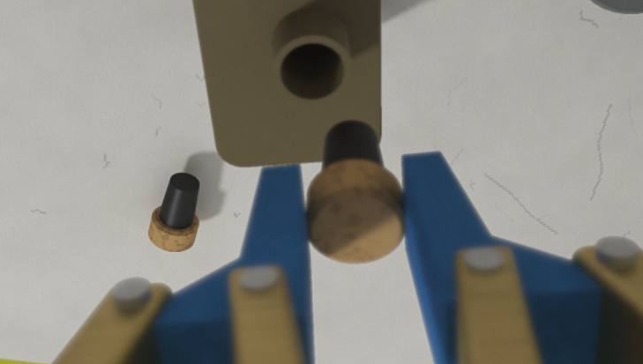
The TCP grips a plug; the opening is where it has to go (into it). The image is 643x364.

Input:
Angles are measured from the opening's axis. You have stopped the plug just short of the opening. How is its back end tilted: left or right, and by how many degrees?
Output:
Left, 3°

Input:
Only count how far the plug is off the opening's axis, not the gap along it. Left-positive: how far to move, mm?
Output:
6 mm

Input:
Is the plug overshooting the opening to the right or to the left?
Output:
right

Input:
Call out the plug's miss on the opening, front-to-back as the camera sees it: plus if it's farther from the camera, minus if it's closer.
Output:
+8 mm
